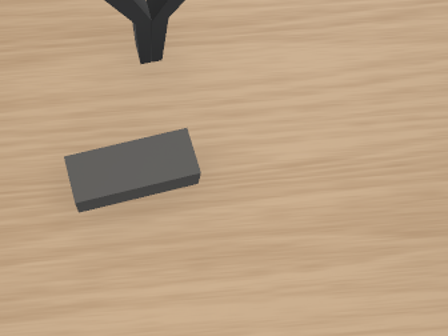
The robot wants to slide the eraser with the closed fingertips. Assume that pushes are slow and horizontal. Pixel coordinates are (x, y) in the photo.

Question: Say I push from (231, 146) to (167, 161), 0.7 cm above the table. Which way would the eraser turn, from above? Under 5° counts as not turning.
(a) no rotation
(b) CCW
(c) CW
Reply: a

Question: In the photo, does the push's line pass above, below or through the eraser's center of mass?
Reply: Through it

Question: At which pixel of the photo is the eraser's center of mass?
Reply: (132, 170)

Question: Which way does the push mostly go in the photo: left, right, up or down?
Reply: left
